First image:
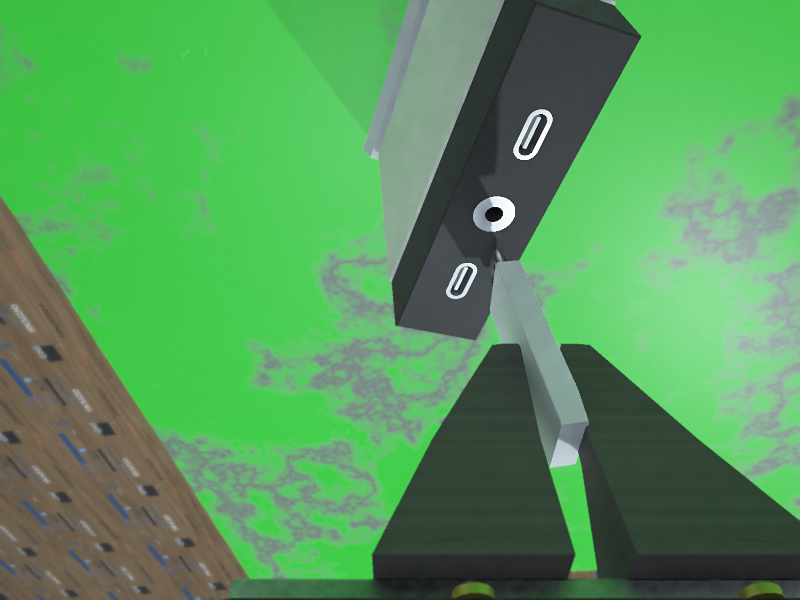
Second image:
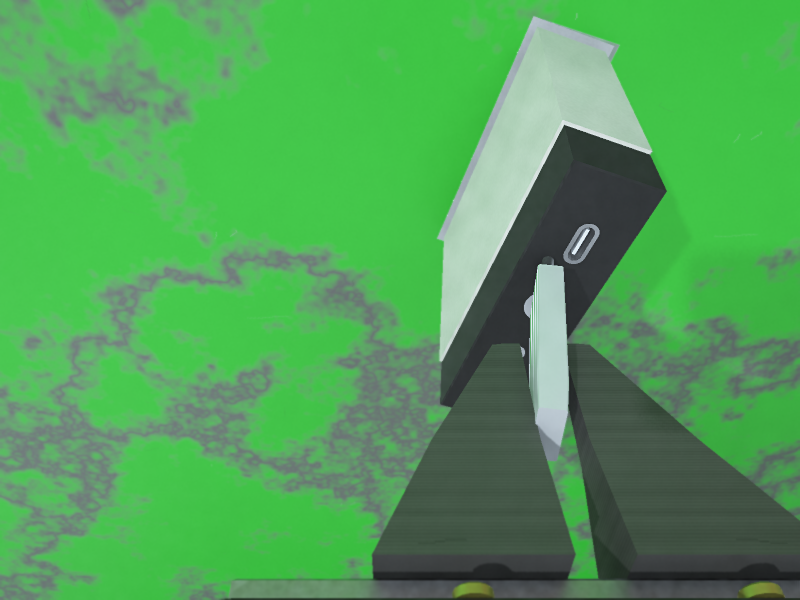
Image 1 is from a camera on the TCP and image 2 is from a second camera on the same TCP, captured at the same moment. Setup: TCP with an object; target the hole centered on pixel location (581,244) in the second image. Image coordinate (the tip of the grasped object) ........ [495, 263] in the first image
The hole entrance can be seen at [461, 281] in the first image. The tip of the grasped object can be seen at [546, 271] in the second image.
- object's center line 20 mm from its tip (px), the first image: [522, 329]
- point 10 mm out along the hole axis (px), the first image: [467, 311]
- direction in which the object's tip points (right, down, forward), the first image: [-0.16, -0.69, 0.71]
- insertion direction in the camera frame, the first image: [-0.07, -0.67, 0.74]
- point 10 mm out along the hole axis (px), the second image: [587, 272]
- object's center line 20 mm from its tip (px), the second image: [546, 330]
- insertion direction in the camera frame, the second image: [0.07, -0.64, 0.77]
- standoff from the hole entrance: 2 mm
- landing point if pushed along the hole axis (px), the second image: [545, 266]
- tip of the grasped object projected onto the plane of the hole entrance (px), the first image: [493, 257]

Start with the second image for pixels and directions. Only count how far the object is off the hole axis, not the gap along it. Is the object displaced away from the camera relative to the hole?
Yes

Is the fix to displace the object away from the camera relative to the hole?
No

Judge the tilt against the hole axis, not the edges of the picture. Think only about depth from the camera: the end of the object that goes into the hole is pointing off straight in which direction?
Away from the camera

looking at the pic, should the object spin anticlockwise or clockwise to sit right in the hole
clockwise

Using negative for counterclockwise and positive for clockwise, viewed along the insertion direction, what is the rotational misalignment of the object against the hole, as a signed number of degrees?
-17.9°

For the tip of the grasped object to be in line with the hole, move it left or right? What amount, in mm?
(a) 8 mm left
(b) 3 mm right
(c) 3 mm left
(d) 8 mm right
d

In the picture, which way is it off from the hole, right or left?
left

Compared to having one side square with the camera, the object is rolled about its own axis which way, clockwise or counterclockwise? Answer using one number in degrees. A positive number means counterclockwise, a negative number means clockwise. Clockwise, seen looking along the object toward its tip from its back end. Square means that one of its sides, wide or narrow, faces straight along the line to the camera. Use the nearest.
-8.2

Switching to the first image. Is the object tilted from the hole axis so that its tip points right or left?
left

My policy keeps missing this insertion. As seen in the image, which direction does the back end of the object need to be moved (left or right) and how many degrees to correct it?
Left, 4.6 degrees
